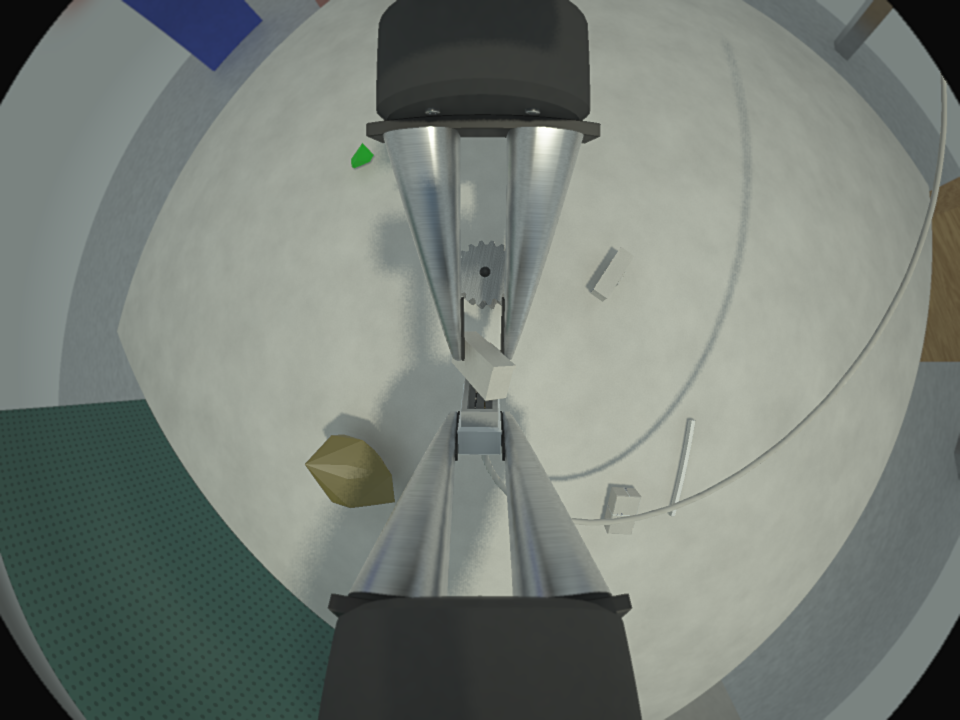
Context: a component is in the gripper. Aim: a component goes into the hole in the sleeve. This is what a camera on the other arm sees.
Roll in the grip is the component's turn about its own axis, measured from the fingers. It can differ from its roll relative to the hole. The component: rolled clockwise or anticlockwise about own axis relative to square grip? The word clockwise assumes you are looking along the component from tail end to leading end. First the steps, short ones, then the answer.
Across its leading end, its midline runs from (466, 380) to (486, 378)
Square in the fingers, that would run from (465, 377) to (487, 381)
So it's rolled about 29° anticlockwise
=> Anticlockwise

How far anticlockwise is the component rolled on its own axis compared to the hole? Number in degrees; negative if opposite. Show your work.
Across its leading end, its midline runs from (466, 380) to (486, 378)
Matched to the hole, that would run from (465, 377) to (487, 381)
So it's rolled about 29° anticlockwise
=> 29

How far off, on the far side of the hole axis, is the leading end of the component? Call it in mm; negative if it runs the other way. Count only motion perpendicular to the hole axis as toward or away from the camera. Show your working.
Leading end at (476, 379), hole at (480, 388)
Gap along the axis ≈ 3.8 mm
Pushed straight in, it lands at (476, 386)
Its miss has a component of 2.1 px further from the camera
Scale that way ≈ 1.0 px/mm
Offset = 2.1 / 1.0 = 2.1 mm
=> 2.1

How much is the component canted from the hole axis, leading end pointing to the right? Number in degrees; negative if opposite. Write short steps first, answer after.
Leading end at (476, 379)
10 mm back along its center line: (480, 361)
If it were straight, that would be at (476, 360)
The difference has a component of 4.0 px to the right
At about 2.12 px/mm, that's 4.0 / 2.12 = 1.9 mm
Its tail end leans asin(1.9 / 10) = 11° that way, so its leading end points to the left
=> -11

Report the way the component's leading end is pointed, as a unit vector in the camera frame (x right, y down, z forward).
[-0.19, 0.89, 0.41]
